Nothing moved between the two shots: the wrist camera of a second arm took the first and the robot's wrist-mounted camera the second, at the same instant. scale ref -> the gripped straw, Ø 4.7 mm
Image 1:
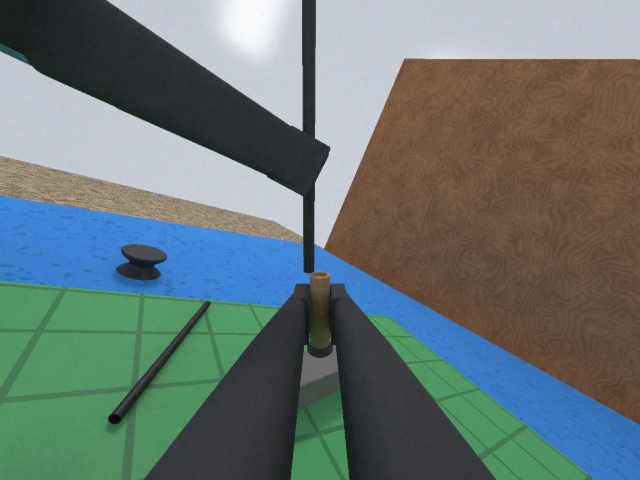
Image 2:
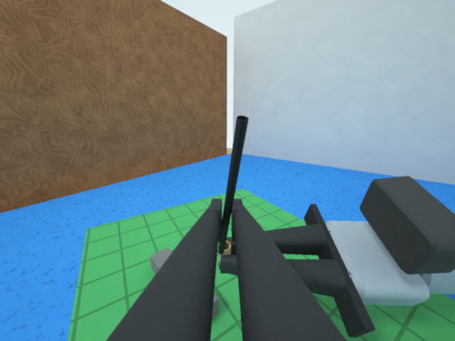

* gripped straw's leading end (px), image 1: (308, 271)
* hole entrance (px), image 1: (320, 274)
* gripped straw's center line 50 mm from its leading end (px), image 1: (308, 146)
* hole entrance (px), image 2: (225, 245)
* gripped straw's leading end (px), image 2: (220, 251)
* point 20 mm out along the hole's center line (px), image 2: (225, 230)
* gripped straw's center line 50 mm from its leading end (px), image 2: (228, 206)
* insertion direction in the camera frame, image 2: [-0.02, 0.78, 0.63]
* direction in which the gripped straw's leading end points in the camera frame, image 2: [-0.10, 0.78, 0.62]
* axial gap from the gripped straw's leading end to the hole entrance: 0.3 mm
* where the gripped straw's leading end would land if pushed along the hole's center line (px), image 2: (220, 251)
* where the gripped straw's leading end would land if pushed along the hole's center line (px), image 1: (308, 272)
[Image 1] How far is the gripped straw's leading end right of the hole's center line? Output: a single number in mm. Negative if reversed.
-4.7
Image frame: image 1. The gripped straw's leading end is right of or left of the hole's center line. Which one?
left
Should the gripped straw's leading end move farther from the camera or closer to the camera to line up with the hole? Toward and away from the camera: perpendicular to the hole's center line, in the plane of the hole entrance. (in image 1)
closer
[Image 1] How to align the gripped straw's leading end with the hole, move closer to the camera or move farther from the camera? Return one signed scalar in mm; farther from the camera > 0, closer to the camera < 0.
-3.3
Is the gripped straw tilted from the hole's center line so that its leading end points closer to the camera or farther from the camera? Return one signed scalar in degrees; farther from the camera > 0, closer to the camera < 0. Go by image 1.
+4.7
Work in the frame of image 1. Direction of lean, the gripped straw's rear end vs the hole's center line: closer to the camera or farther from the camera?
closer
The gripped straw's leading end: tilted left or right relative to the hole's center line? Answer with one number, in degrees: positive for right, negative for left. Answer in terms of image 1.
-0.6
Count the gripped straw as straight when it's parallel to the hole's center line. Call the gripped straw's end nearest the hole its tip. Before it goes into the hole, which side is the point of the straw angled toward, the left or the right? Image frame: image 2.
It's angled toward the left.
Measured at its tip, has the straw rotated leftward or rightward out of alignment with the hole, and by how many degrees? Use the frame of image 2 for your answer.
Leftward, 4.7°
